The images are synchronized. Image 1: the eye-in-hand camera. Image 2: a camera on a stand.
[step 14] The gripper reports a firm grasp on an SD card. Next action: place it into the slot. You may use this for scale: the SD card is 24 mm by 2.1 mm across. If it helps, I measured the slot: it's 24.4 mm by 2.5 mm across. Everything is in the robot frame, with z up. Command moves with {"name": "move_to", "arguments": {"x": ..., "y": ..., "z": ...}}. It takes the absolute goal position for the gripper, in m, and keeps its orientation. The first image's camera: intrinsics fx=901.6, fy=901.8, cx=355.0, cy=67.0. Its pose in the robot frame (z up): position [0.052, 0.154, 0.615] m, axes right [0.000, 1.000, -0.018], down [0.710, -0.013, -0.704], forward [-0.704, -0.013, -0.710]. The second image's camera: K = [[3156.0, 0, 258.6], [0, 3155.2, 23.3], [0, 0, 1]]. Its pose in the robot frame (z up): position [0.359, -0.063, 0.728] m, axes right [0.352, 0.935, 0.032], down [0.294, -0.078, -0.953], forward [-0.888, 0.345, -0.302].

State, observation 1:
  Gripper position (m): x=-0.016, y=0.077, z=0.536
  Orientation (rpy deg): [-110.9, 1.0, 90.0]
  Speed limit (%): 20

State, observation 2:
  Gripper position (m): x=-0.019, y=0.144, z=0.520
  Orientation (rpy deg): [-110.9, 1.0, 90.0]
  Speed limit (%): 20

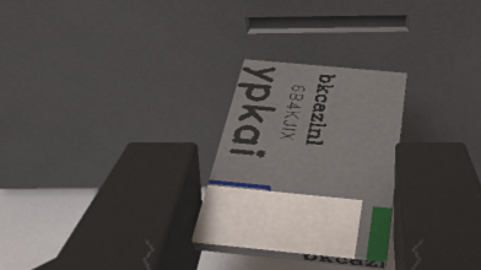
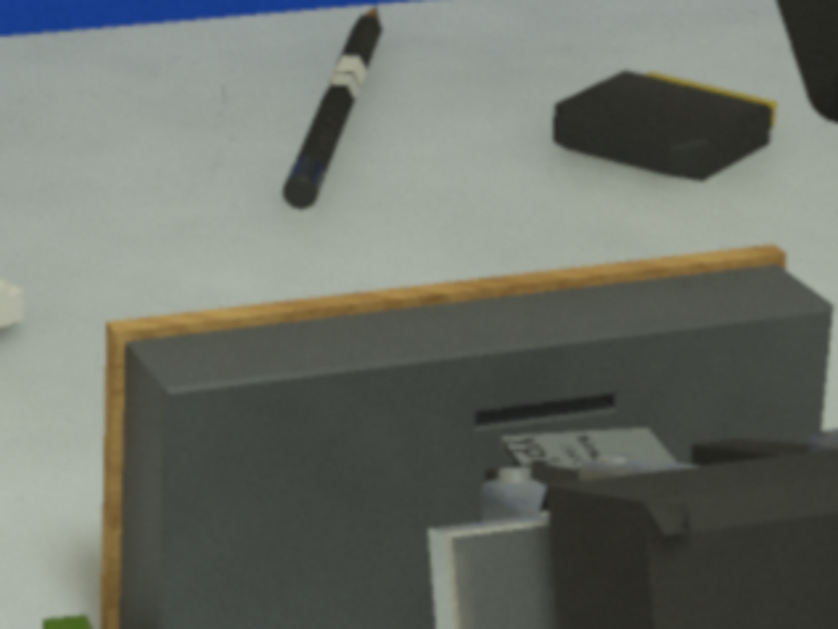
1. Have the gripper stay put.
{"name": "move_to", "arguments": {"x": -0.019, "y": 0.144, "z": 0.520}}
